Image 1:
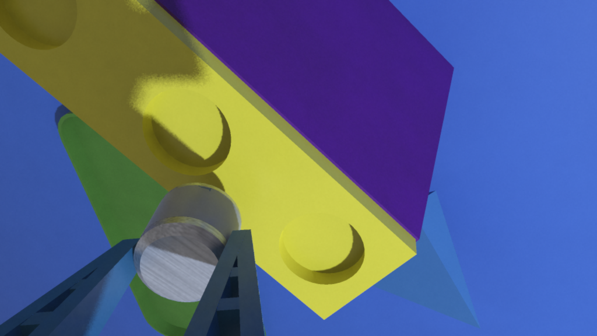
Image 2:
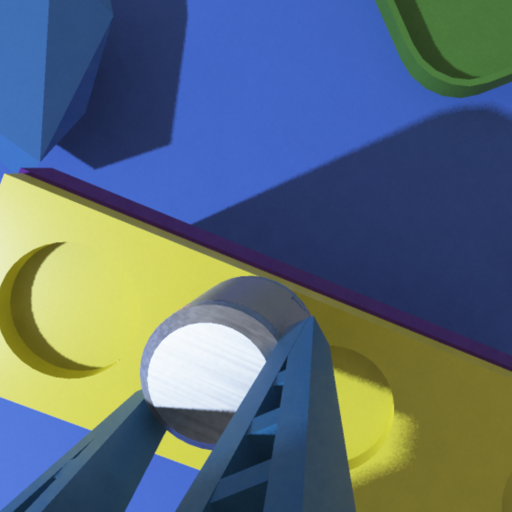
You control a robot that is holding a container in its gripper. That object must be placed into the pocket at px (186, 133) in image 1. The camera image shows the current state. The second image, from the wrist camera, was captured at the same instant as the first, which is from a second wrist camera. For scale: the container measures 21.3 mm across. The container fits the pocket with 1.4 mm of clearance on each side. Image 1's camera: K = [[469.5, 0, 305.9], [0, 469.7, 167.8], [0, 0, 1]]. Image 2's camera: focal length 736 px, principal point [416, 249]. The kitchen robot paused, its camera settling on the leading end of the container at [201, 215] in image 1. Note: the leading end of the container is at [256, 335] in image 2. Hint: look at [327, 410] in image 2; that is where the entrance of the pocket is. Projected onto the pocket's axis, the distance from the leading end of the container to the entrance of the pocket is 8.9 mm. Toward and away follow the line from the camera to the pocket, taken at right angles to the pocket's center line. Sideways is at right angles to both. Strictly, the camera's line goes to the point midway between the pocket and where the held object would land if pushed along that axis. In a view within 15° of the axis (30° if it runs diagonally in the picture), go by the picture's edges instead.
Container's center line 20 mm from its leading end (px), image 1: [183, 262]
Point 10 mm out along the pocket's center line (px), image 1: [170, 149]
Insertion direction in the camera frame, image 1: [0.16, -0.43, 0.89]
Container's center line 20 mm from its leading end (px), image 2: [216, 377]
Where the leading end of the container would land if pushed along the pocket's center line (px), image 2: [262, 324]
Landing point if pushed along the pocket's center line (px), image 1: [213, 199]

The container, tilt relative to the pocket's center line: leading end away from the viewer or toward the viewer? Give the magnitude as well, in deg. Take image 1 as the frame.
Away, 7.0°

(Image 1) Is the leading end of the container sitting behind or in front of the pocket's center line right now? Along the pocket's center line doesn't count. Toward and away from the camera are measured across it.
Behind

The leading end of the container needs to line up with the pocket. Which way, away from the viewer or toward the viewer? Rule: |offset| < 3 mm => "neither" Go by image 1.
Toward

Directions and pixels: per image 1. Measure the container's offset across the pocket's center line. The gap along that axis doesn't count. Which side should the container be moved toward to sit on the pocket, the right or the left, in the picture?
left

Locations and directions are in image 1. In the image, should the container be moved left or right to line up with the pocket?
Left

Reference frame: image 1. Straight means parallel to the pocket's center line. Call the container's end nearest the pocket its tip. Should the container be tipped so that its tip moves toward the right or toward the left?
Its tip should move toward the right.

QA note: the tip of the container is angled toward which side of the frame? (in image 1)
Left

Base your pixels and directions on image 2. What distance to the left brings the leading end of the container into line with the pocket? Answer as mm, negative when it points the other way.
-15

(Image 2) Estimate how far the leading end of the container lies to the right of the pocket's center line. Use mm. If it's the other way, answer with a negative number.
-15
